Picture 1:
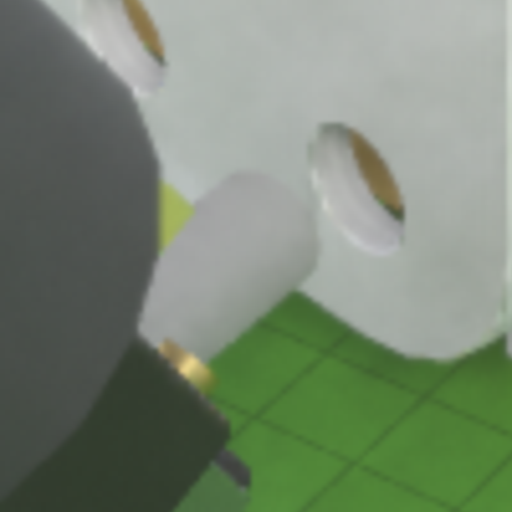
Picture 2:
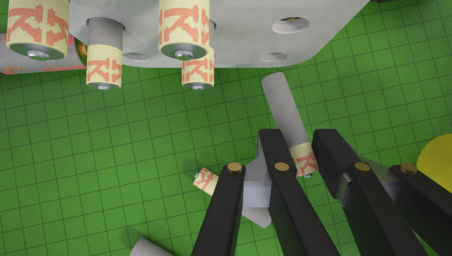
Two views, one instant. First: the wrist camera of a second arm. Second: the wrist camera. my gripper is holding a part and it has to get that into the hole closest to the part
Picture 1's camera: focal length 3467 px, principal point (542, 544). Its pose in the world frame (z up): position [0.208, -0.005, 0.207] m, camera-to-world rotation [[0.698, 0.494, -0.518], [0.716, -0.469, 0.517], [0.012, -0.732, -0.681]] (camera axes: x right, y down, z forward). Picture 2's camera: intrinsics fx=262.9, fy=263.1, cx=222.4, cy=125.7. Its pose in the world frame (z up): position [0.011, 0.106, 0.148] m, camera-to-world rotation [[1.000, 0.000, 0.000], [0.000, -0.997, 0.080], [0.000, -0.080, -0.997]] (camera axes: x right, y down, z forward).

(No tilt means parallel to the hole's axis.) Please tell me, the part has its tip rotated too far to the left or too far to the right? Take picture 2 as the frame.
Too far to the left.
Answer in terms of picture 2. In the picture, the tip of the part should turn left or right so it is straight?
right
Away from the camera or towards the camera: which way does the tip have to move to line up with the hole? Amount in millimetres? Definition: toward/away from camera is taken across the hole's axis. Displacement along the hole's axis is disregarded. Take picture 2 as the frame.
1 mm away
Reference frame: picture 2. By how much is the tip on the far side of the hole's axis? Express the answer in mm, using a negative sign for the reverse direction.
-1
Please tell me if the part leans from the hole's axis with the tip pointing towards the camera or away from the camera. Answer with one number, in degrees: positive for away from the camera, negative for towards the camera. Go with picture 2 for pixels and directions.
4
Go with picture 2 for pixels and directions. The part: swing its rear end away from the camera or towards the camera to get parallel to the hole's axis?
Away
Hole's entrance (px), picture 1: (355, 189)
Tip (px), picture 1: (266, 228)
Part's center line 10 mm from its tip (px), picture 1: (199, 282)
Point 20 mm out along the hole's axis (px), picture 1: (169, 293)
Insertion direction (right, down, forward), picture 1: [0.72, -0.47, 0.52]
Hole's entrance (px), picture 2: (272, 57)
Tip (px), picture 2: (272, 77)
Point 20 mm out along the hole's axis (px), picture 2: (273, 101)
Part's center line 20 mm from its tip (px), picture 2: (287, 119)
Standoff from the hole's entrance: 9 mm
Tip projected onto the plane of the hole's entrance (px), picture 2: (271, 57)
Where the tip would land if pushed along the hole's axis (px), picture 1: (350, 181)
